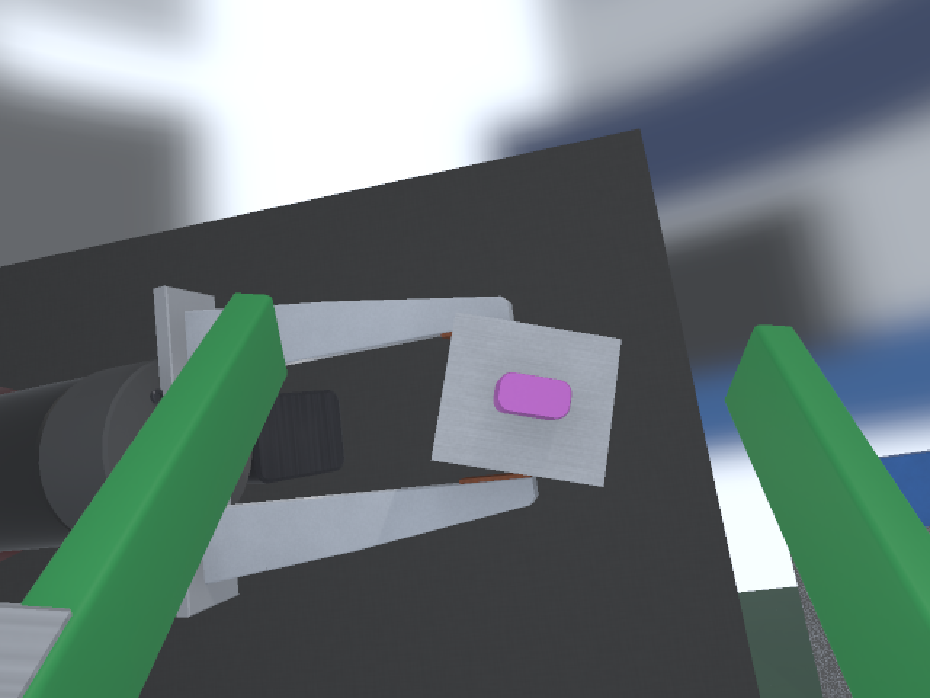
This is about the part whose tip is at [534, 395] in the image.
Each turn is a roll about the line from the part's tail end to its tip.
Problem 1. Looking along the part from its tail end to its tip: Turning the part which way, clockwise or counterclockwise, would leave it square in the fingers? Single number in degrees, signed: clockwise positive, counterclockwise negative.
16
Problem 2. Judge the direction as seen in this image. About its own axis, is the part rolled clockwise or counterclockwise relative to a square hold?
clockwise
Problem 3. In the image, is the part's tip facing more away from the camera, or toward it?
toward
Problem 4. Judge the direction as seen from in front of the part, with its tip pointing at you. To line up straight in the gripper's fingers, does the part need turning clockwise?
no
